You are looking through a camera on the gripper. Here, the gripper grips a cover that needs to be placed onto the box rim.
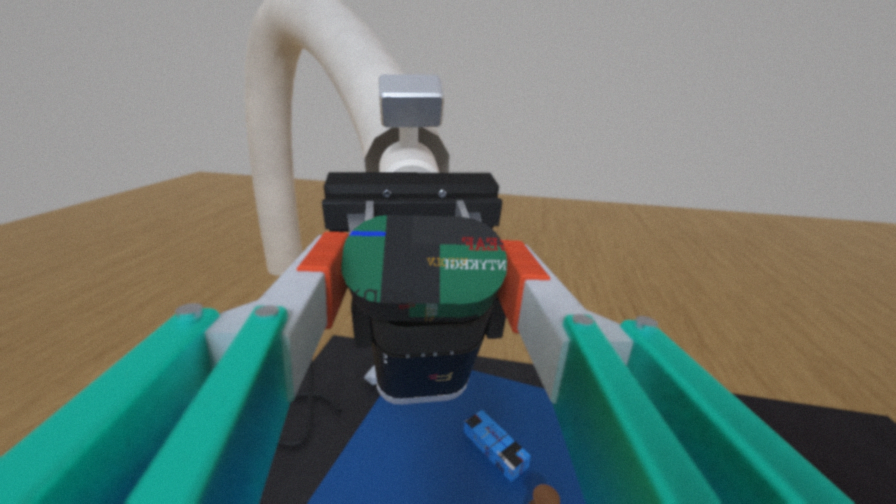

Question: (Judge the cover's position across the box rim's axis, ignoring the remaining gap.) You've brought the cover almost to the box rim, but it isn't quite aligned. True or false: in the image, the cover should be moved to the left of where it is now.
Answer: False

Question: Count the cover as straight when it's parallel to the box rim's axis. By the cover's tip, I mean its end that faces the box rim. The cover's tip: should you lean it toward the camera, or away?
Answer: toward

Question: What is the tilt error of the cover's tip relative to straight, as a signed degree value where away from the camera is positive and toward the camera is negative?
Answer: +11°

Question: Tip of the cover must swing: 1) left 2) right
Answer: 1

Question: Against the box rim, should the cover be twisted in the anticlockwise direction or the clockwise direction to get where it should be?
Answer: anticlockwise

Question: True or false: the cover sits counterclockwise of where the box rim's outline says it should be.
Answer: False.

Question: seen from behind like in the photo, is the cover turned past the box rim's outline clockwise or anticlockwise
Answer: clockwise
